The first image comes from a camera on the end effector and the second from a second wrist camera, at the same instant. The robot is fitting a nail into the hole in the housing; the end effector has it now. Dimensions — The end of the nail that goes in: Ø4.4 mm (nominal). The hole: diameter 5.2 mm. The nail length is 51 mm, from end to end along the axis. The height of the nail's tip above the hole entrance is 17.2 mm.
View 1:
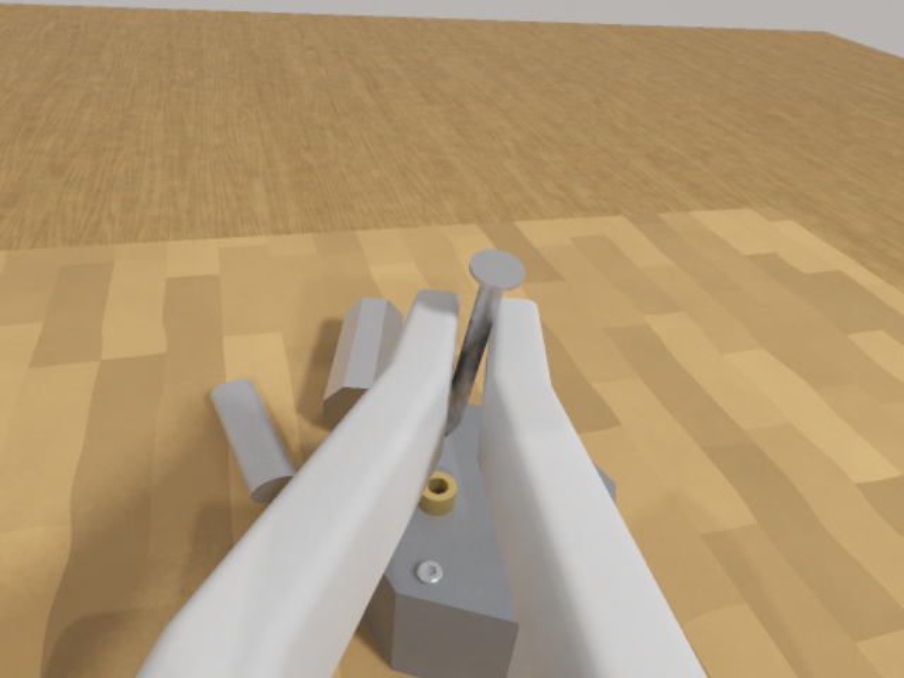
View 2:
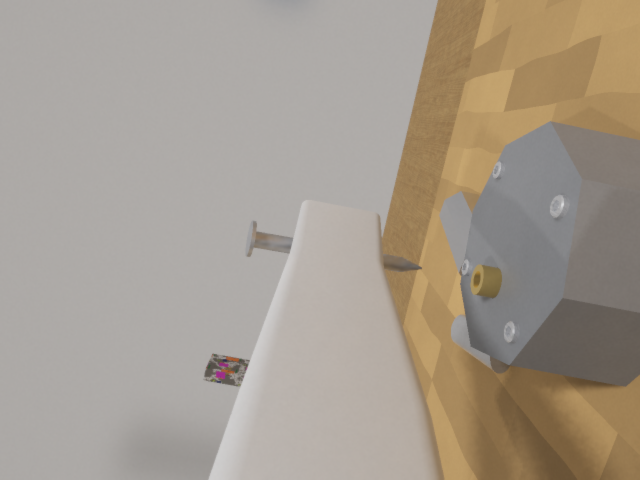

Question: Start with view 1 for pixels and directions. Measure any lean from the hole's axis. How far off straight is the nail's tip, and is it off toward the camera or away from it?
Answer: 11°, away from the camera

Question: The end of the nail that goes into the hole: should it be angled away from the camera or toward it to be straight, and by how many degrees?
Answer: Toward the camera, 11°

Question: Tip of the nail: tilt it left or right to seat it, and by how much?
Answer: Right by 6°

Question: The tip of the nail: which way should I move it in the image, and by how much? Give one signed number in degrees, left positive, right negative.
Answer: -6°

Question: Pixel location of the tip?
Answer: (446, 436)

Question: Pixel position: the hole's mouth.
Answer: (438, 485)

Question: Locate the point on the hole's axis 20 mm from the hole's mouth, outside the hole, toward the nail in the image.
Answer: (444, 425)

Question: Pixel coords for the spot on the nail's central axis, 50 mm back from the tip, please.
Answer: (496, 272)

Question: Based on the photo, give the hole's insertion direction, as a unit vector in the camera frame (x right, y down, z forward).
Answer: [-0.09, 0.81, 0.58]

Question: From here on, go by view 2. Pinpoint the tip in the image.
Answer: (421, 268)

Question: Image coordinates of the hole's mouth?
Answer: (476, 279)

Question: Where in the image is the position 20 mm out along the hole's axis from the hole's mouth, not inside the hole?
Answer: (411, 266)

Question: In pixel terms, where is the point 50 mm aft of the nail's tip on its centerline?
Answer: (253, 239)

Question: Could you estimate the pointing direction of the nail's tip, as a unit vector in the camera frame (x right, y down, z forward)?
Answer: [0.95, 0.17, 0.26]

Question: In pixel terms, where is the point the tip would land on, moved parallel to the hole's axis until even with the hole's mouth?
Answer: (478, 279)

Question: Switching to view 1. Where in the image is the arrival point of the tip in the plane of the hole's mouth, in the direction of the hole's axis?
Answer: (440, 488)
